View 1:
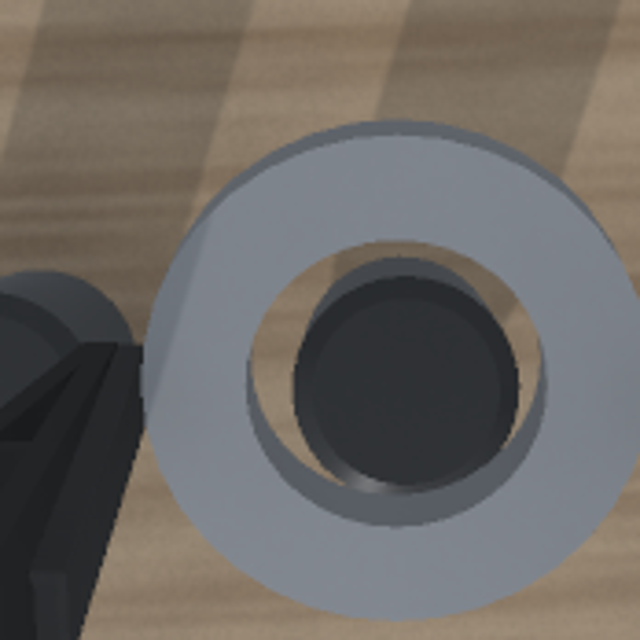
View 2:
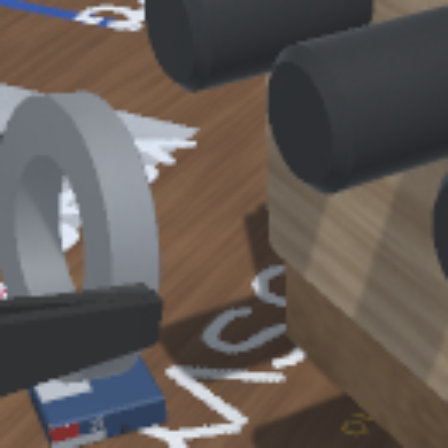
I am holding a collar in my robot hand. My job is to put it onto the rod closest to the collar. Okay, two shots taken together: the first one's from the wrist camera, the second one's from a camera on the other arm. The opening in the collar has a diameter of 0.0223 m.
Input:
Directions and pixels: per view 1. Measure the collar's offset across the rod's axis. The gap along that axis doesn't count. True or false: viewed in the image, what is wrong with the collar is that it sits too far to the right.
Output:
False
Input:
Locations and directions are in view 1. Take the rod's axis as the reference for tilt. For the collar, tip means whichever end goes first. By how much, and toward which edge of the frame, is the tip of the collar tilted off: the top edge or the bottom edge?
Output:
11° toward the top edge
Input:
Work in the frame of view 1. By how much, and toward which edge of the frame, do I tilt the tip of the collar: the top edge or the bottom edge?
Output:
11° toward the bottom edge
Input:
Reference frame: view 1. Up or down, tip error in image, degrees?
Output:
Up 11°
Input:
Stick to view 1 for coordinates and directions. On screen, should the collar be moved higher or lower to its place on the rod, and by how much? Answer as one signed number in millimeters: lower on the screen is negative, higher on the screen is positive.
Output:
-7 mm
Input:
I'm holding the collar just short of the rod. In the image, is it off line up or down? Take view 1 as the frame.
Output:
up
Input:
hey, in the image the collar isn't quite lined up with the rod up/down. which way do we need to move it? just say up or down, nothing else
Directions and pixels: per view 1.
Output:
down
